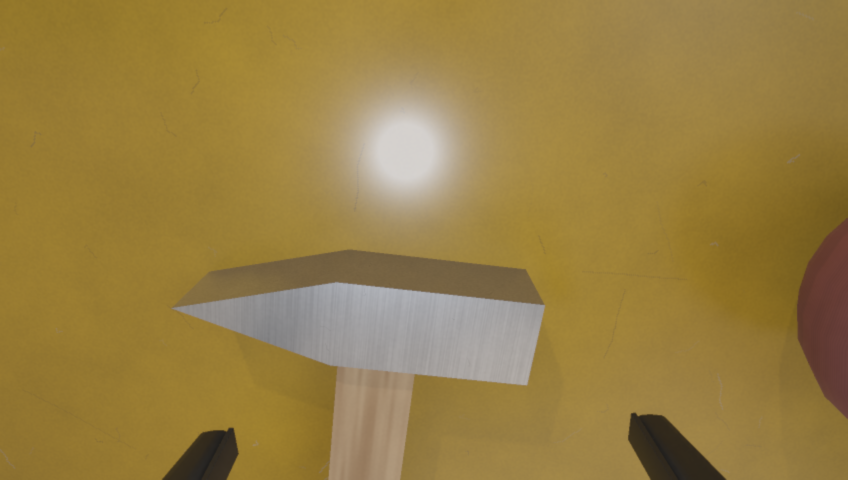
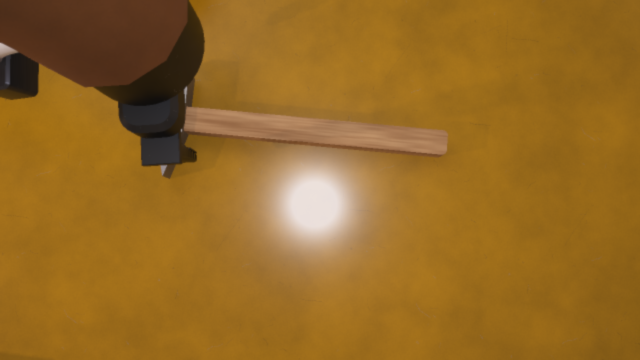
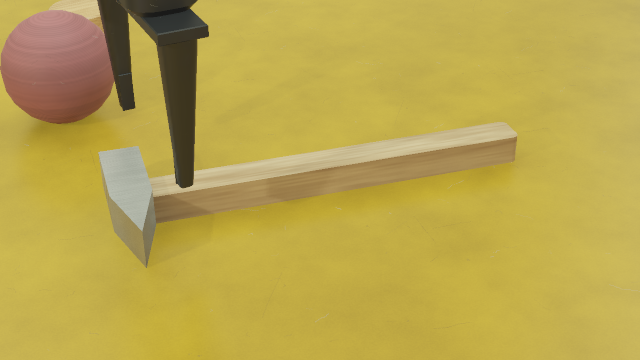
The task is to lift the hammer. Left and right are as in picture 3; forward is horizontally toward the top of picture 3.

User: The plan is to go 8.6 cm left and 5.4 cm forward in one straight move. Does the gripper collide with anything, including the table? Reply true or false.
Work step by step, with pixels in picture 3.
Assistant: Path of the gripper's tip: [154, 143] to [16, 98]
Height above the table: 3.4 cm to 3.4 cm
After 4.0 cm, a finger hits the ball at [75, 85].
Answer: true
